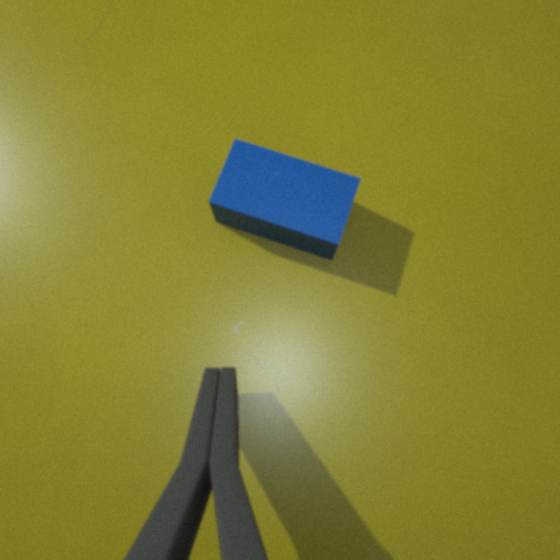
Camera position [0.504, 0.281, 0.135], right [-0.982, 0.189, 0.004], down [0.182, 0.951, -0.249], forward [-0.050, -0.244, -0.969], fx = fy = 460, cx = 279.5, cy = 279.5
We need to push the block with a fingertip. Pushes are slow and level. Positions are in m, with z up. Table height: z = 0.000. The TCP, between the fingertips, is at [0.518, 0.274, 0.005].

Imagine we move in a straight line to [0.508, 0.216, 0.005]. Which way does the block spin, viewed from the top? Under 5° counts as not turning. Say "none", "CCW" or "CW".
CW
